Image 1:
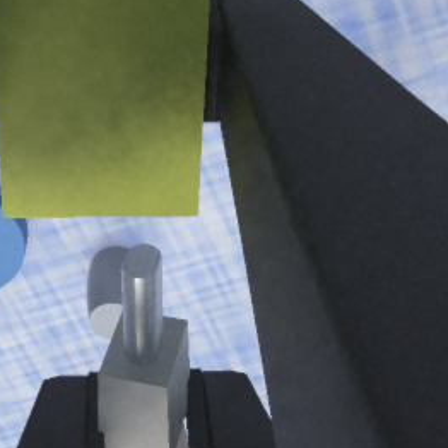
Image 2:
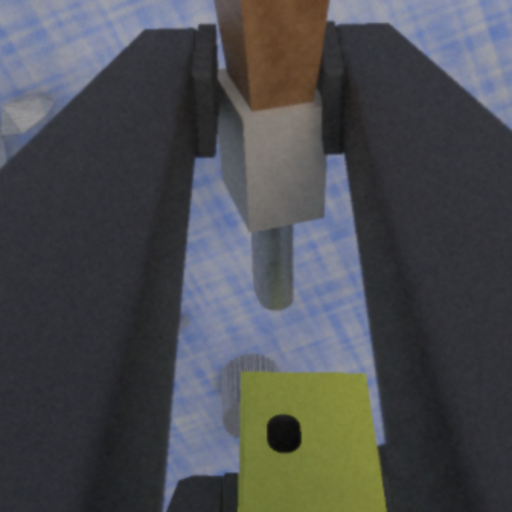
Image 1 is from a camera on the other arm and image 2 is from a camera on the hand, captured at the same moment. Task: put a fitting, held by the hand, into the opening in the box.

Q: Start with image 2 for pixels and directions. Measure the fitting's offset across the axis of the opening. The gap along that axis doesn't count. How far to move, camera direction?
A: 1.3 mm toward the camera.
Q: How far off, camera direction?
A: 1.3 mm too far from the camera.
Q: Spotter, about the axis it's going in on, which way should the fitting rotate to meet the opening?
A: Clockwise
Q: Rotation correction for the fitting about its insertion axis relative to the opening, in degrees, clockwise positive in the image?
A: +17
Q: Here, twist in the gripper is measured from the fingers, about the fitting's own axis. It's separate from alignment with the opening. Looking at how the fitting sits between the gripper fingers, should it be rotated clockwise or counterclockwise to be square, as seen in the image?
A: Clockwise
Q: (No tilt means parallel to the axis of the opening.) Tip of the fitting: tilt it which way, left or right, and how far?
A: 2° to the left
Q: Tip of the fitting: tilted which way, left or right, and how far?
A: 2° to the right
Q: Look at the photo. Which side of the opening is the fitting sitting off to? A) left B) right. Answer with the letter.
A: A
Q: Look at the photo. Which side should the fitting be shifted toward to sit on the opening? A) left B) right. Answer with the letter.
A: B
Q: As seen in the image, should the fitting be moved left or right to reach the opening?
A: Right
